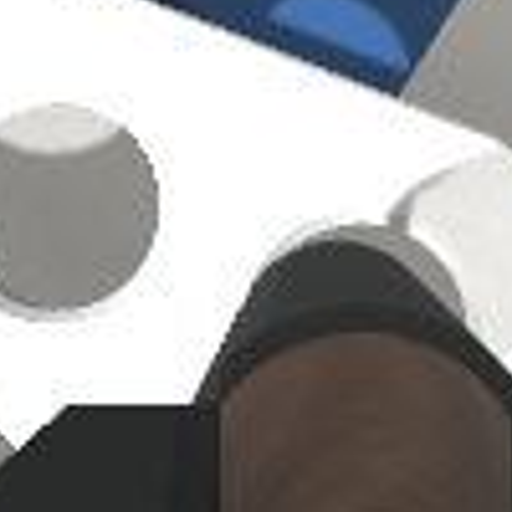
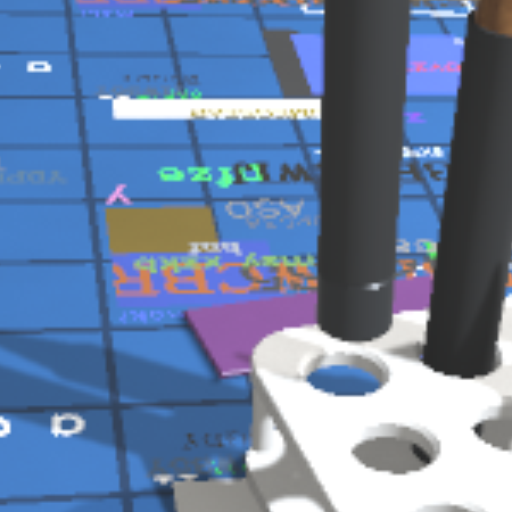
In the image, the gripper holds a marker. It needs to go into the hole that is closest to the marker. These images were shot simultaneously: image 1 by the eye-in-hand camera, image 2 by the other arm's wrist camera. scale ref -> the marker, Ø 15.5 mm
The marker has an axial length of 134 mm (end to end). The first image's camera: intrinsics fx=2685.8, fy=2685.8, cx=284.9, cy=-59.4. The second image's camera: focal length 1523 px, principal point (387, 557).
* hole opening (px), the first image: (361, 330)
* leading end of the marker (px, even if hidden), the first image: (337, 342)
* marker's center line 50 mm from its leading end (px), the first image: (345, 398)
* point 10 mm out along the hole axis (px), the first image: (355, 338)
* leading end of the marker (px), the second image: (354, 325)
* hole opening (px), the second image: (344, 370)
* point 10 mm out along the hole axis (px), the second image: (348, 329)
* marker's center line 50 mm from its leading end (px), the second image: (364, 87)
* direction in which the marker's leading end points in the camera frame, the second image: [-0.05, 0.78, 0.62]
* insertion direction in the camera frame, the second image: [-0.10, 0.75, 0.65]
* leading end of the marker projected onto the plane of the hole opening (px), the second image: (349, 372)
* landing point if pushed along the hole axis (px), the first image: (345, 332)
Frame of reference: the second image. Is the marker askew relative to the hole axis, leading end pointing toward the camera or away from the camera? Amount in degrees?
toward, 2°
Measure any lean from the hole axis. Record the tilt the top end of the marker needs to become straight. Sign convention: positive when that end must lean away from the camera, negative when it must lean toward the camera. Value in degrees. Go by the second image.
-2°
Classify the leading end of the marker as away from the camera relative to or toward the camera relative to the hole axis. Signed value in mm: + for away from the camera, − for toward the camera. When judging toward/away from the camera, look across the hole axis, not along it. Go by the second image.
-0.8
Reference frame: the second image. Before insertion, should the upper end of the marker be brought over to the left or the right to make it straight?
right
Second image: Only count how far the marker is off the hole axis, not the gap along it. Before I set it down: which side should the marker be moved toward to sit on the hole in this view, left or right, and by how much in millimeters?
Left, 1.0 millimeters
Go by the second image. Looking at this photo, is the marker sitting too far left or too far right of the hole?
It's sitting too far right.
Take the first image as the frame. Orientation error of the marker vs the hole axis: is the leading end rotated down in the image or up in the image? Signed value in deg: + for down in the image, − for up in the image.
0
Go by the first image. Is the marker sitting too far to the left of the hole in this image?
Yes
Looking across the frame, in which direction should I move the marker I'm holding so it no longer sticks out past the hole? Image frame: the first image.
To the right.
